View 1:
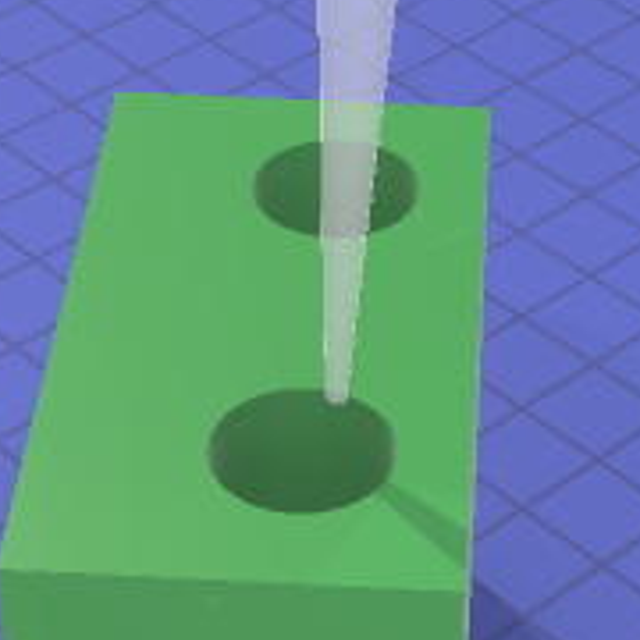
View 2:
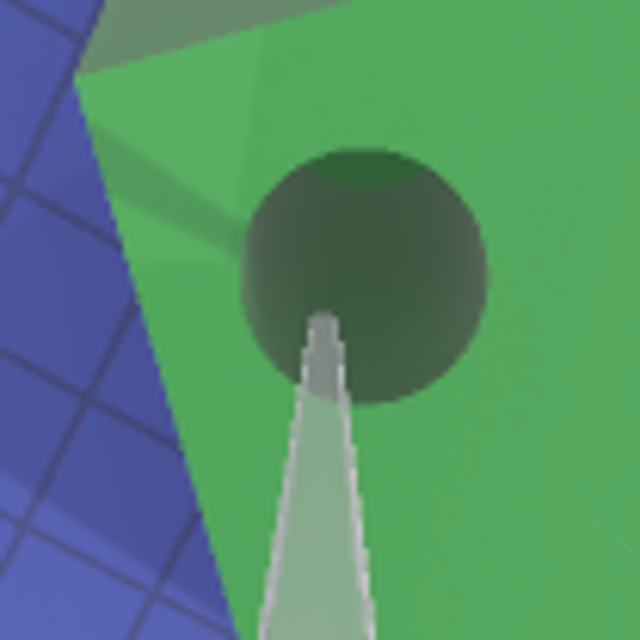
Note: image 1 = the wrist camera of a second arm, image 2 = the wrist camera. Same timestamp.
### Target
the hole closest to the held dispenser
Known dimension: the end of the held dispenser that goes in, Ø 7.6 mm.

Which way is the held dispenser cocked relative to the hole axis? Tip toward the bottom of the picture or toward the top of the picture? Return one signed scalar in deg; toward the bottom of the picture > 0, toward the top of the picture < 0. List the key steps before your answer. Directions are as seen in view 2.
Tip at [324, 325]
30 mm back along its center line: [317, 602]
If it were straight, that would be at [311, 502]
The difference has a component of 103.2 px toward the bottom of the picture
At about 21.02 px/mm, that's 103.2 / 21.02 = 4.9 mm
Its rear end leans asin(4.9 / 30) = 9° that way, so its tip points toward the top of the picture
=> -9
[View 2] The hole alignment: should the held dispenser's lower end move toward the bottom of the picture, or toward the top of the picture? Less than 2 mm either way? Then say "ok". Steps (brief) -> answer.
Tip at [324, 325], hole at [363, 279]
Gap along the axis ≈ 4.3 mm
Pushed straight in, it lands at [325, 304]
Its miss has a component of 25.5 px toward the bottom of the picture
Scale that way ≈ 18.64 px/mm
Offset = 25.5 / 18.64 = 1.4 mm
=> ok
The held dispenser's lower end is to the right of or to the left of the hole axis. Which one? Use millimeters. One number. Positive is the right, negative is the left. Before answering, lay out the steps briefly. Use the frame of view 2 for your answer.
Tip at [324, 325], hole at [363, 279]
Gap along the axis ≈ 4.3 mm
Pushed straight in, it lands at [325, 304]
Its miss has a component of 37.8 px to the left
Scale that way ≈ 18.15 px/mm
Offset = 37.8 / 18.15 = 2.1 mm
=> -2.1
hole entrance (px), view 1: [302, 449]
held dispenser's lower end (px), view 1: [335, 398]
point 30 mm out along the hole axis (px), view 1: [298, 103]
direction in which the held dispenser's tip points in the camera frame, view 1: [-0.06, 0.88, 0.47]
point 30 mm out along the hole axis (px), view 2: [357, 444]
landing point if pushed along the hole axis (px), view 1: [335, 443]
